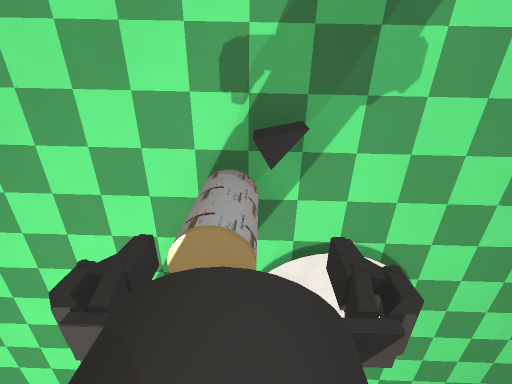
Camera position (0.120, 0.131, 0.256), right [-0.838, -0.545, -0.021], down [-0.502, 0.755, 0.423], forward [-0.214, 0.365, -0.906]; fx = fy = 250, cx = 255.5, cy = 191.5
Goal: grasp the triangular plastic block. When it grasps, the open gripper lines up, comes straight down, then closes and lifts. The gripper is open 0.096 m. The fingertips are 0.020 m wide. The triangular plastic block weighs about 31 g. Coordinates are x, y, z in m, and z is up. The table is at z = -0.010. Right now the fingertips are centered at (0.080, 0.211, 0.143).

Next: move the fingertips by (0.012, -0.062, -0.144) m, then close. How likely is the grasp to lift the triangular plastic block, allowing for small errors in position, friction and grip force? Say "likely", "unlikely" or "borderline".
borderline

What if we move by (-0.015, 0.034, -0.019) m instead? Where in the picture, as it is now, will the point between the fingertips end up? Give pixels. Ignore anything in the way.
(235, 277)

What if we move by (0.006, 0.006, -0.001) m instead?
(227, 252)

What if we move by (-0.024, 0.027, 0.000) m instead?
(252, 298)

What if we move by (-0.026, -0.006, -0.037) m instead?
(281, 229)

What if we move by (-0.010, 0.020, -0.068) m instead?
(245, 221)

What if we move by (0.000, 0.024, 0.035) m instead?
(209, 333)

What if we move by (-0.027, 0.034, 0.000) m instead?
(250, 307)
